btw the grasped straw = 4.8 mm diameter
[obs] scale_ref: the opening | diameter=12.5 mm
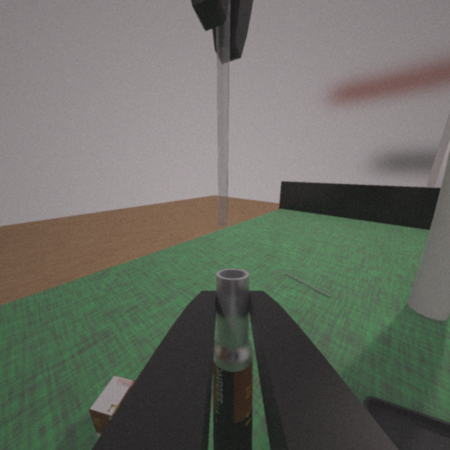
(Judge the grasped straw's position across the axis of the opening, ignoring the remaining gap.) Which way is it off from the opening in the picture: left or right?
Left
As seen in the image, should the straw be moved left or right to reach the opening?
Right
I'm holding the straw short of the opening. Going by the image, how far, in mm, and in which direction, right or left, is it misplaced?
4.8 mm, left
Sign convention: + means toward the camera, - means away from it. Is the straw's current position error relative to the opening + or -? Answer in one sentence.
The error is -.
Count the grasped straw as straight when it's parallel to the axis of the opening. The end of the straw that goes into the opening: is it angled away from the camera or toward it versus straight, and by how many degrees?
Away from the camera, 19°
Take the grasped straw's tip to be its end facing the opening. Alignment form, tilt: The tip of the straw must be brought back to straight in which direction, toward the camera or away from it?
The tip must be brought back 19° toward the camera.
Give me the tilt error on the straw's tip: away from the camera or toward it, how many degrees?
Away from the camera, 19°
